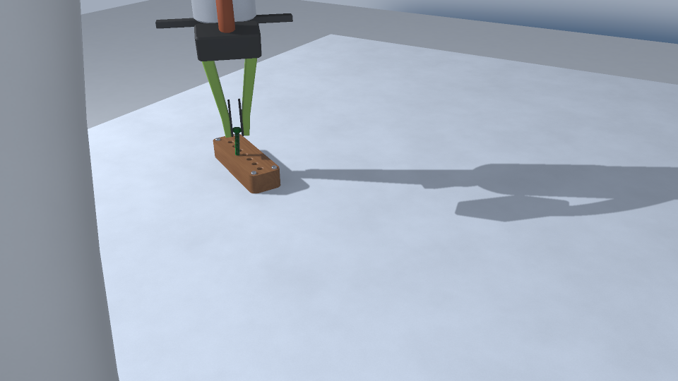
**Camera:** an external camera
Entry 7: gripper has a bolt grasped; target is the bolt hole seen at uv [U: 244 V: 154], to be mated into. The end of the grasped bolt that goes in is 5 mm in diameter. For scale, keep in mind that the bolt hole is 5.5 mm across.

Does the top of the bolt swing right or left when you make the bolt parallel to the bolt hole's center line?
left
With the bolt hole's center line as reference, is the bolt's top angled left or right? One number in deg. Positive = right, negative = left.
4
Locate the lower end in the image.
x=237, y=154
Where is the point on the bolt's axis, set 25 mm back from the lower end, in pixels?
x=237, y=131
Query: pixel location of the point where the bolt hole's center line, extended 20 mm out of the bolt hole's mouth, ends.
x=243, y=136
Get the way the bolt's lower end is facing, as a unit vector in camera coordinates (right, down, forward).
[-0.06, 0.91, 0.41]
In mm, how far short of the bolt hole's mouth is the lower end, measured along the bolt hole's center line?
0.4 mm
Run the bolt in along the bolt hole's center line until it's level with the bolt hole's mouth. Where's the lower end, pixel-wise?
x=237, y=155
